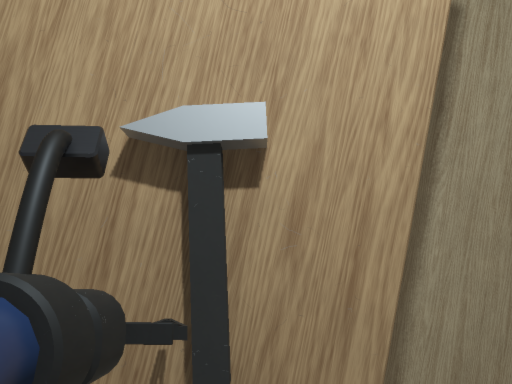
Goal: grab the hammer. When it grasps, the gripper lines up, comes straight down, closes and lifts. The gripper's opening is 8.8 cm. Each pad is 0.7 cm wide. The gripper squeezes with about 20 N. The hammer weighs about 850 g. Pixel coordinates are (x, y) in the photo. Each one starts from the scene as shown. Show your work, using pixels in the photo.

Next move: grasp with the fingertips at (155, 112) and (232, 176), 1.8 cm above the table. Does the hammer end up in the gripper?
Way in: clear.
The fingers overlap it by 1.3 cm from their tips.
They meet a corner or a slope.
That's too steep for friction to hold.
Answer: No

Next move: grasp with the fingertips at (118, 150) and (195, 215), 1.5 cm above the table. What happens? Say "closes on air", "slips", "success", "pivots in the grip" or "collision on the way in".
Way in: a finger hits the hammer at (196, 211).
Answer: collision on the way in
